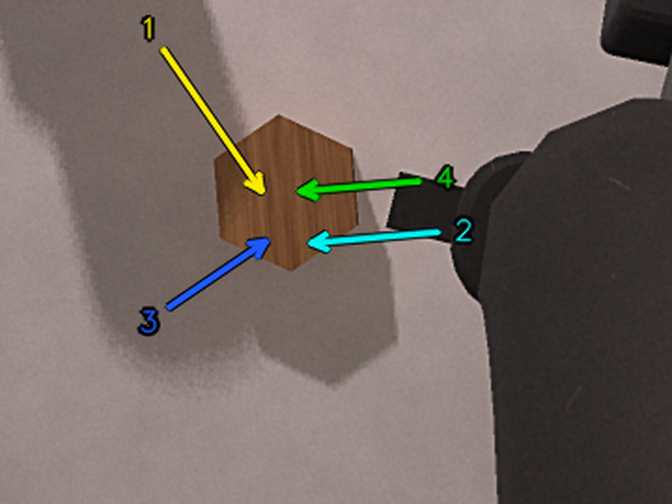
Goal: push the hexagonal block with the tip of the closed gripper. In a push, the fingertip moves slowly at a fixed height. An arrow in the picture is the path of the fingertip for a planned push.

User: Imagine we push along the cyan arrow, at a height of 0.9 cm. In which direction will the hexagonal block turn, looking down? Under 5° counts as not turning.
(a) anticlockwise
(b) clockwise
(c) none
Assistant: b
